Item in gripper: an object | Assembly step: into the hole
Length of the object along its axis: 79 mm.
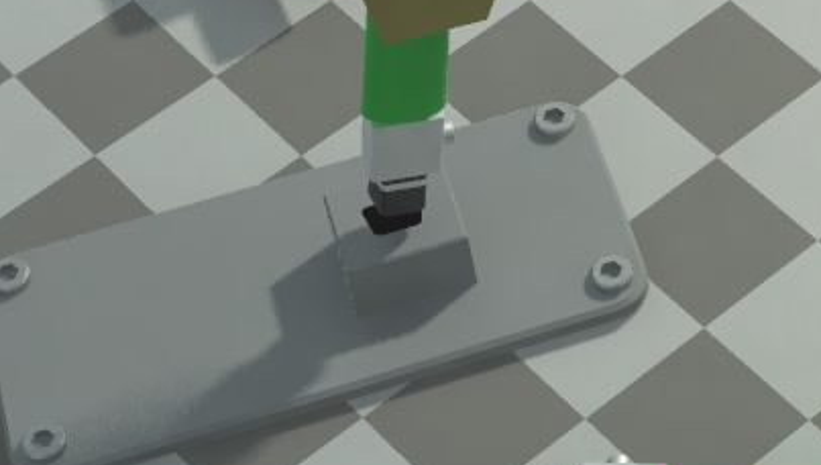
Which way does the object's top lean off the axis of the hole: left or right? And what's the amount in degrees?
Right, 10.5°
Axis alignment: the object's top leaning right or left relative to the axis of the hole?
Right
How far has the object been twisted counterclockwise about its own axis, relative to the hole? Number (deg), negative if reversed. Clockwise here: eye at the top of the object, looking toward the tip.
0.0
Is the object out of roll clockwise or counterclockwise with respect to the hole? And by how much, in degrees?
0.0°
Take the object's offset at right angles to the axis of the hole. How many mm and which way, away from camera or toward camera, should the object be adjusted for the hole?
0.8 mm away from the camera.
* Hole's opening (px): (394, 215)
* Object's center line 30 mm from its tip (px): (406, 61)
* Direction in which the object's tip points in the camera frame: [-0.14, 0.69, 0.71]
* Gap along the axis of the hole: 4.0 mm
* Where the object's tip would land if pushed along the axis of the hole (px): (403, 217)
